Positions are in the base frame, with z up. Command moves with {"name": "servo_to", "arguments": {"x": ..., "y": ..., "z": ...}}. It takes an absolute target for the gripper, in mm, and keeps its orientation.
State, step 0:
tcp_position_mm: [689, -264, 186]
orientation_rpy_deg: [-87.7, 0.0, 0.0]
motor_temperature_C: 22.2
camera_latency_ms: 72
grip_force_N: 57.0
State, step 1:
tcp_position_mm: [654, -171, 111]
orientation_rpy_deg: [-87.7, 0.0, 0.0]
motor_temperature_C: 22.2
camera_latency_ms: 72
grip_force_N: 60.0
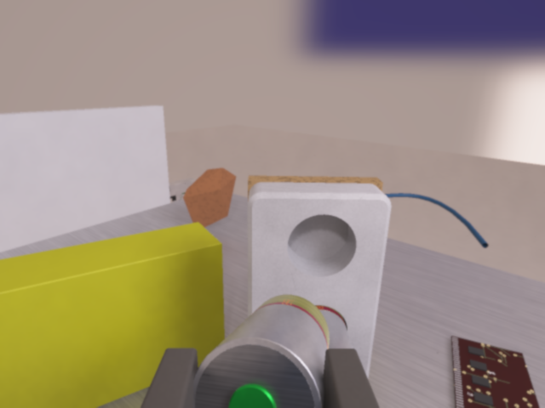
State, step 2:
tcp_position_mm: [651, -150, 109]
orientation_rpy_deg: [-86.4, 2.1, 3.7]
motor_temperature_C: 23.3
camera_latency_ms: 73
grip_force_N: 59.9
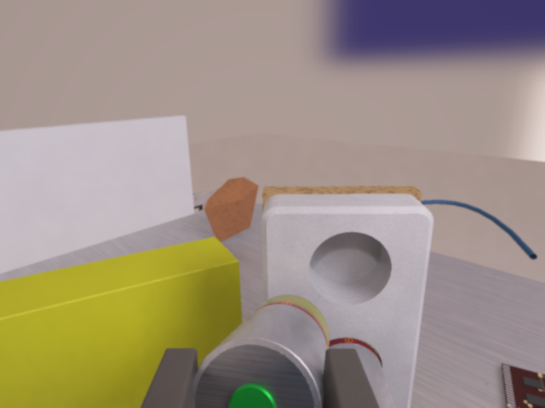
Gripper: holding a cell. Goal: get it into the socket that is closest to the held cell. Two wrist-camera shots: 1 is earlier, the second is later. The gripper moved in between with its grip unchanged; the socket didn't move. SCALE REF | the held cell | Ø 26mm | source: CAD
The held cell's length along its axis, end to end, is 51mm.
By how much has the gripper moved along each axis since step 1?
[-3, 21, -2]
